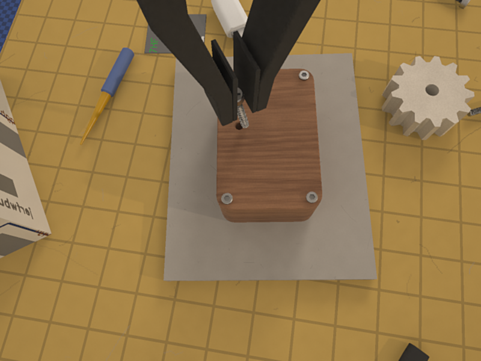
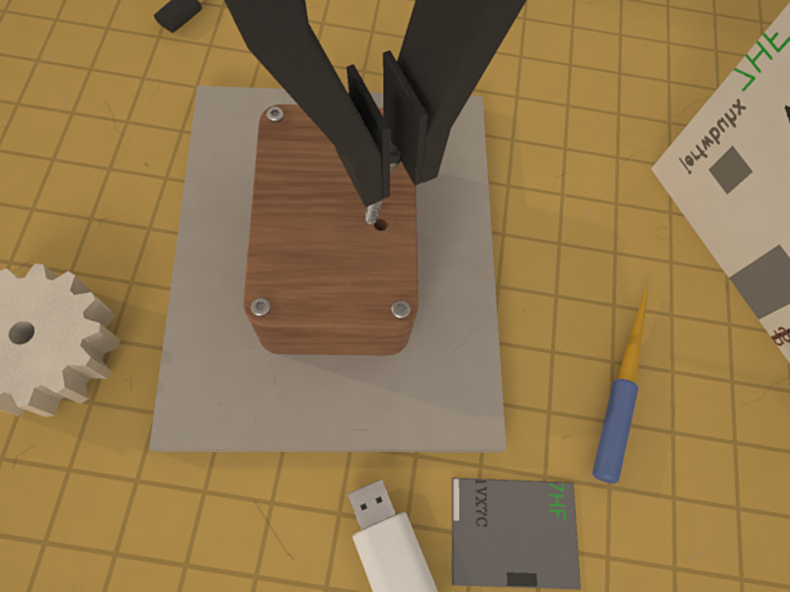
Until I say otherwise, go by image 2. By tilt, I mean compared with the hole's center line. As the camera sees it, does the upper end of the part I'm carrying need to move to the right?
No
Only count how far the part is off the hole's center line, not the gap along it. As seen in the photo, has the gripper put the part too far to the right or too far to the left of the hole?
It has put it too far to the left.
